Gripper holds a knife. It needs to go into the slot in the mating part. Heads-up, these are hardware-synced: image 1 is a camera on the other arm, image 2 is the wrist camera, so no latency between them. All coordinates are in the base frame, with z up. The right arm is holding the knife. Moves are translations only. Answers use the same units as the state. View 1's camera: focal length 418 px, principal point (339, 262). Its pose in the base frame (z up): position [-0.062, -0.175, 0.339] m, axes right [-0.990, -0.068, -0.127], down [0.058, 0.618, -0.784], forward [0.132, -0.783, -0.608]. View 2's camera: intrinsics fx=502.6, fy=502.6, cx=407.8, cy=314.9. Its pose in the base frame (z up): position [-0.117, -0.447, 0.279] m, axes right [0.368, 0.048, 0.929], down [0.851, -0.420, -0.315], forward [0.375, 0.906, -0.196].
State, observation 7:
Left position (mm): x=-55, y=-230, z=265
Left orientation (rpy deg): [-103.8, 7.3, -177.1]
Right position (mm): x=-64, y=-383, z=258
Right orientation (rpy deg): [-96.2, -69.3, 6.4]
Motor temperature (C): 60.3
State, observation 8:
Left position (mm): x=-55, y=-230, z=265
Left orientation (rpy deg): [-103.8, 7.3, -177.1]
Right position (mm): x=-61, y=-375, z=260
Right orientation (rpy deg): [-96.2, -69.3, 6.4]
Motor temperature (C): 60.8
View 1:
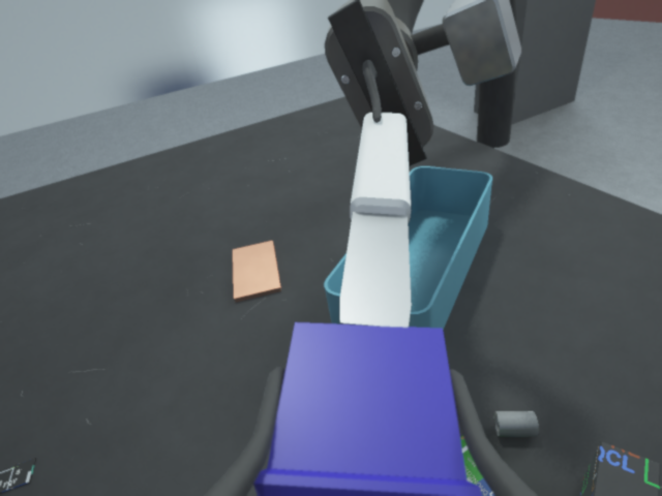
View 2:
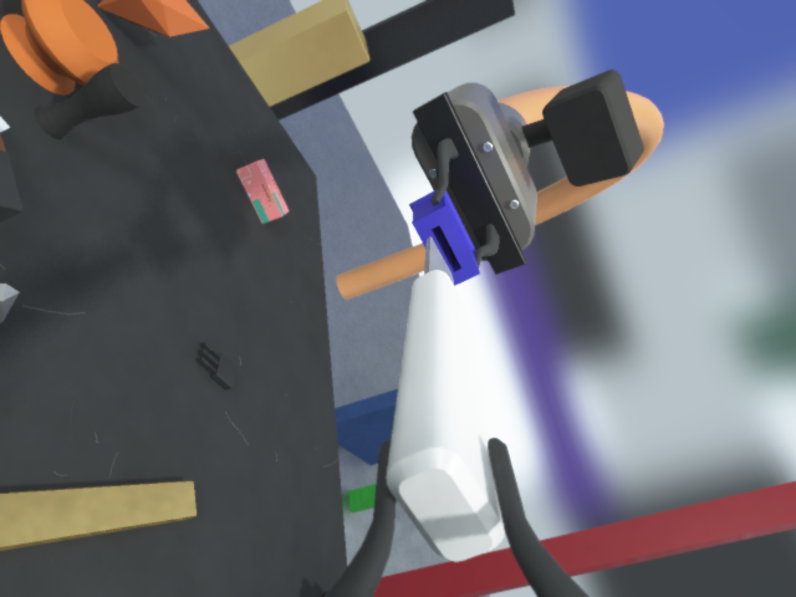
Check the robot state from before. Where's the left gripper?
x=-55, y=-230, z=265

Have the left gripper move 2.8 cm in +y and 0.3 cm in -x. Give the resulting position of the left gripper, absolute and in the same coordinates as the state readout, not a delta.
x=-58, y=-202, z=265
